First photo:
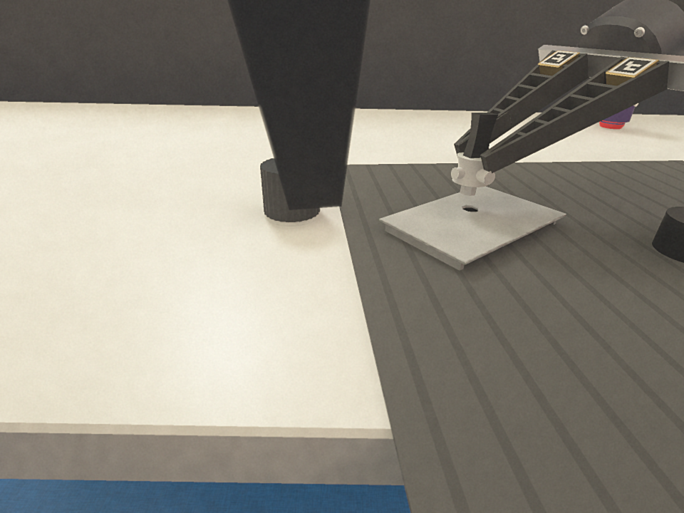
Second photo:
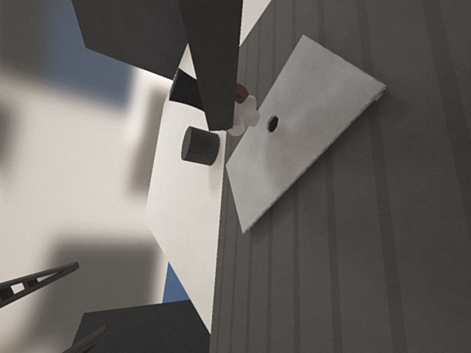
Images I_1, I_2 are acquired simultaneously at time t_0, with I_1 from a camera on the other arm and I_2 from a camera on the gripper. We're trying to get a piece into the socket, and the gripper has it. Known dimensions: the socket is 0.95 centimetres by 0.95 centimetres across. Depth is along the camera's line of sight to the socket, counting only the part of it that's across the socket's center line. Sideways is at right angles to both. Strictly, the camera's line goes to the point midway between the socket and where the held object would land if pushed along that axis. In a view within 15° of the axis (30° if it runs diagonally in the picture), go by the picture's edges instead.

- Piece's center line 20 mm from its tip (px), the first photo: (474, 160)
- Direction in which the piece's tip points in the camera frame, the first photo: [-0.06, 0.88, 0.47]
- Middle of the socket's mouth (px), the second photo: (272, 124)
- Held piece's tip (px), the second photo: (255, 119)
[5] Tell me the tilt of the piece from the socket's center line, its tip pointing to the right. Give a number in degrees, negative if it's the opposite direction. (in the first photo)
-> -1.7
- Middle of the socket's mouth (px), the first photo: (470, 208)
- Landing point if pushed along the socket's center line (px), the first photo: (464, 207)
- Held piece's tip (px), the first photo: (467, 193)
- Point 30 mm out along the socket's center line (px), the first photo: (479, 161)
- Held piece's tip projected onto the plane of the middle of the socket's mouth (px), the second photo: (268, 124)
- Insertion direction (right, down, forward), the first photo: [-0.02, 0.86, 0.50]
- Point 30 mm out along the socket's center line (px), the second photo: (225, 107)
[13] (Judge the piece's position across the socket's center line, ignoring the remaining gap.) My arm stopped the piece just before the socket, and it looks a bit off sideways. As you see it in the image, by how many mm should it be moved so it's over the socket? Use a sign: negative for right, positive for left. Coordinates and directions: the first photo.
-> -4 mm
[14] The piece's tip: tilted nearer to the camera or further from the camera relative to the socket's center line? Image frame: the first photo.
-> Nearer
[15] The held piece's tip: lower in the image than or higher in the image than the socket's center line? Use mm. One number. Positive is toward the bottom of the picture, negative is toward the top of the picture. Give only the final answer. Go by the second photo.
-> +1
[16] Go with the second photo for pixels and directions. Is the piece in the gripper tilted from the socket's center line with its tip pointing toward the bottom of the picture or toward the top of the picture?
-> Down
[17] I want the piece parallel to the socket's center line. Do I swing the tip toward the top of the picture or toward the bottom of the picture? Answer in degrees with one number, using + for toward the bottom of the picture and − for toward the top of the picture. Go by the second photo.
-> -2.9
